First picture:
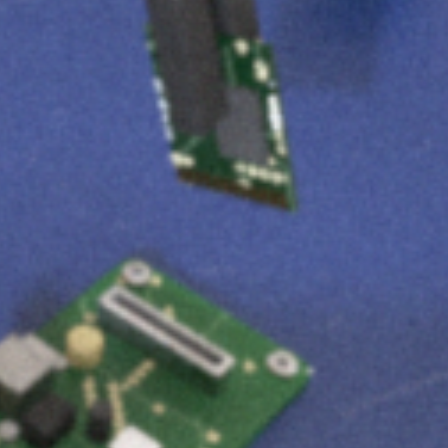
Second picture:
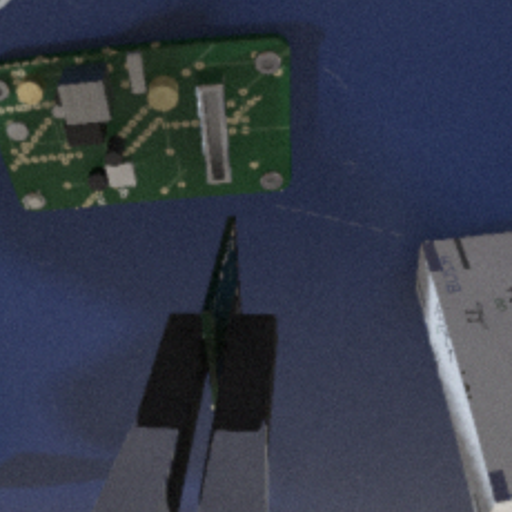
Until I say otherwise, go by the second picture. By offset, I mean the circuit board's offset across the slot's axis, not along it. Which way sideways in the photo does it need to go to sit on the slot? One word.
left
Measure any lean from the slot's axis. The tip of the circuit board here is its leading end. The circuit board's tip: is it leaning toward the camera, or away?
away
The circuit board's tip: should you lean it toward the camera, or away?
toward
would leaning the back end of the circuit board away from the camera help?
yes
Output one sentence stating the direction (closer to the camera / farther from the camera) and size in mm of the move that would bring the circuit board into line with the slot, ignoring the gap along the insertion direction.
Move it 7 mm closer to the camera.
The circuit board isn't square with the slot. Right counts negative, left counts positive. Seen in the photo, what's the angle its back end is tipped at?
8°
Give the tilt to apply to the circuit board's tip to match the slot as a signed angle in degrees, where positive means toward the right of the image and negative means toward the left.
-8°
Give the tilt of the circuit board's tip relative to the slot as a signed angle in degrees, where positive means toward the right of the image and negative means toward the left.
+8°
